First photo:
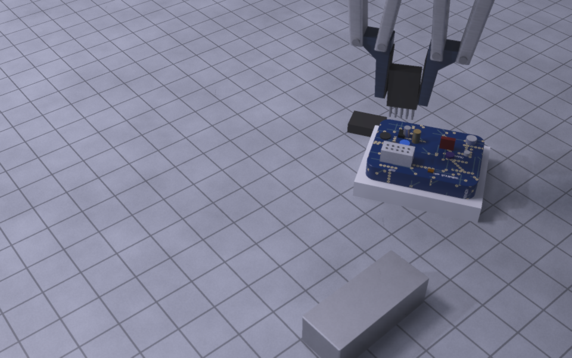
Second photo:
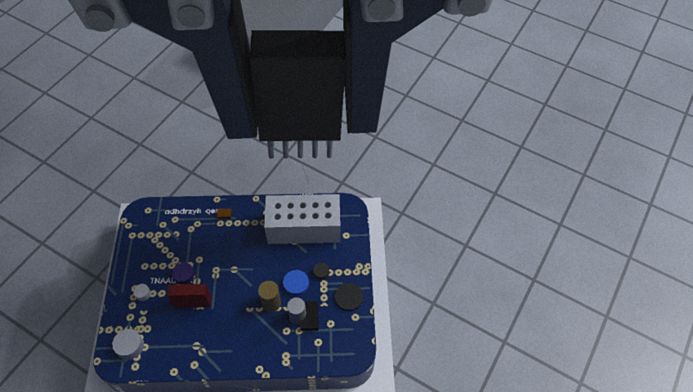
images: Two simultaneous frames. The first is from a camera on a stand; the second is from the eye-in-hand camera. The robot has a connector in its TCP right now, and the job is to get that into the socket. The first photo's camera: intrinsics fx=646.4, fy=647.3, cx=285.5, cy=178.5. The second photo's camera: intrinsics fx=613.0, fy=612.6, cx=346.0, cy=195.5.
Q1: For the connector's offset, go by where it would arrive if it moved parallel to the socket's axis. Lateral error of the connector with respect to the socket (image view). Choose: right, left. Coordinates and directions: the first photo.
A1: Left
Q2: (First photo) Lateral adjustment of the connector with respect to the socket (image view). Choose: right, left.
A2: Right
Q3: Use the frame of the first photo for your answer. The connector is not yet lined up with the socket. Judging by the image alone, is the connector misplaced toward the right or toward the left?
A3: Toward the left
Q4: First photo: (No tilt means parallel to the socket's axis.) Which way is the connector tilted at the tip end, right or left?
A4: Right
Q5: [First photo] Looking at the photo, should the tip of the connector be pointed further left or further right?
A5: It should be pointed further left.
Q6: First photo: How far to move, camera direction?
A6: 1 mm away from the camera.
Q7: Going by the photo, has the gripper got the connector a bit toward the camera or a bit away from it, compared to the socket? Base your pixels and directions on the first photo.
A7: A bit toward the camera, 1 mm.
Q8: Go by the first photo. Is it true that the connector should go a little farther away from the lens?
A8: Yes
